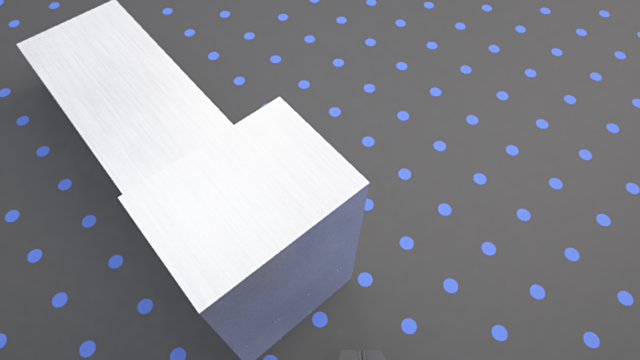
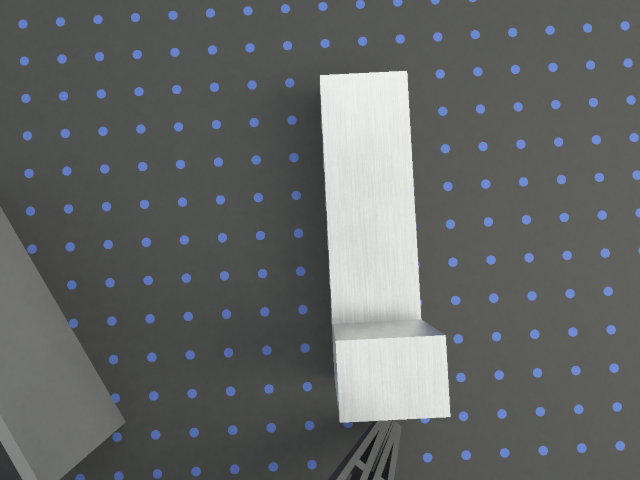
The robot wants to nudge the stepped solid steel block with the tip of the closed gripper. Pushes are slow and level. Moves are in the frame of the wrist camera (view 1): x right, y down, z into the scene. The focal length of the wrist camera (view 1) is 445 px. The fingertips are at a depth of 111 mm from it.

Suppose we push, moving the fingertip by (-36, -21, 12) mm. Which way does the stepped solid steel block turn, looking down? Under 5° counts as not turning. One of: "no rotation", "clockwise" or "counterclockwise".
clockwise
